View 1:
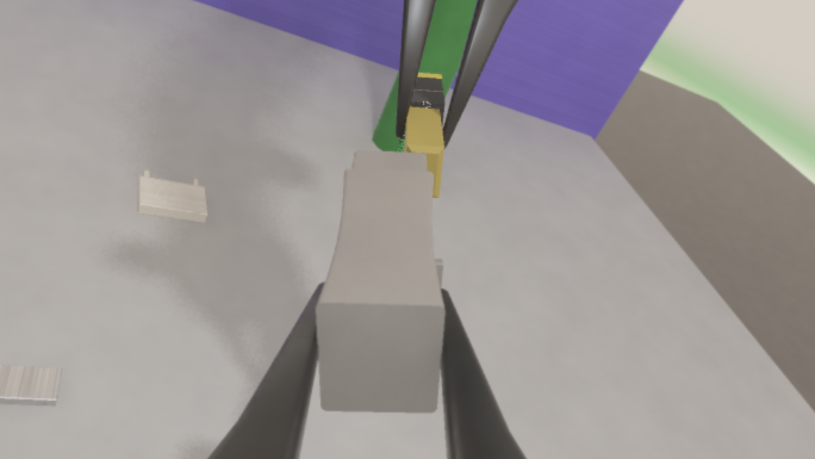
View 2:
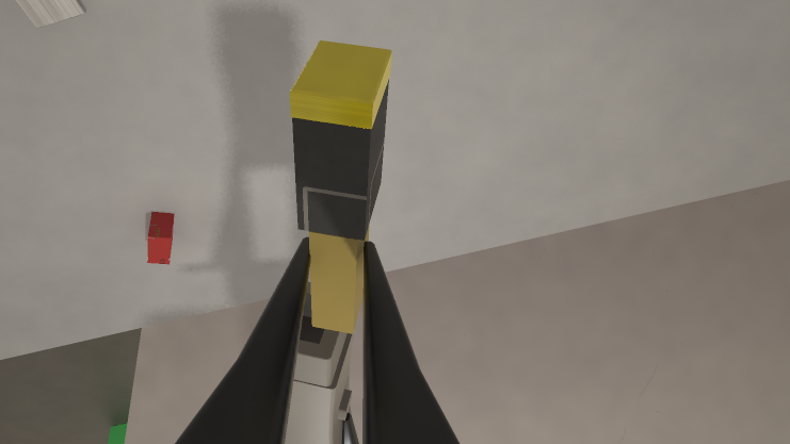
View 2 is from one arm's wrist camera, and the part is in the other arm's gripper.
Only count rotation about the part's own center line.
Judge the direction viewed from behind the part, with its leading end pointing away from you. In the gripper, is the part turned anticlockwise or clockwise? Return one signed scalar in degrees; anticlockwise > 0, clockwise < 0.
+2
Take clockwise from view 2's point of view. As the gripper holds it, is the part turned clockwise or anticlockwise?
clockwise
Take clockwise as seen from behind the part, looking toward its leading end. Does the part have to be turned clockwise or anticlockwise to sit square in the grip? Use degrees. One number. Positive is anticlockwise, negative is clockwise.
-2
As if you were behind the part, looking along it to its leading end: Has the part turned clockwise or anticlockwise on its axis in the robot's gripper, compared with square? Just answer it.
anticlockwise
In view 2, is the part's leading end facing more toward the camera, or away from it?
toward
